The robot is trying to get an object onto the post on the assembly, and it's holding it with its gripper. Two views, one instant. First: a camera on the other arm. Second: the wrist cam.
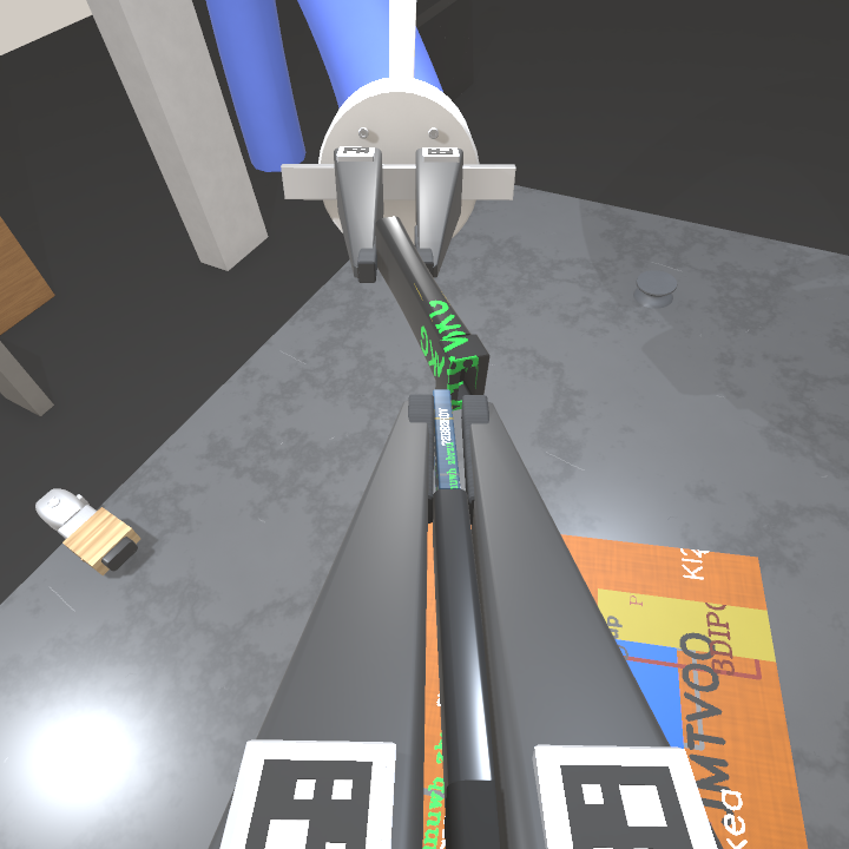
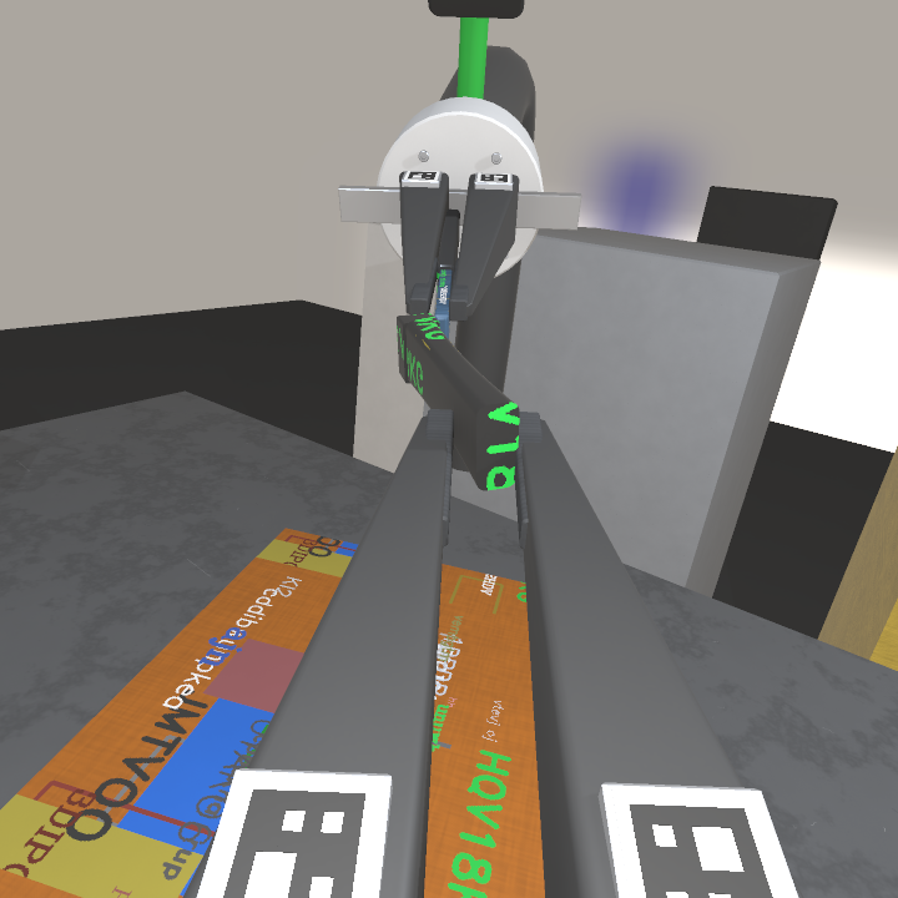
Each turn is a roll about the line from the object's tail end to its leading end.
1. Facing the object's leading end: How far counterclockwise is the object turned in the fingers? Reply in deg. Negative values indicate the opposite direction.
-2
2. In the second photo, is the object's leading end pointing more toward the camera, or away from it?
Away
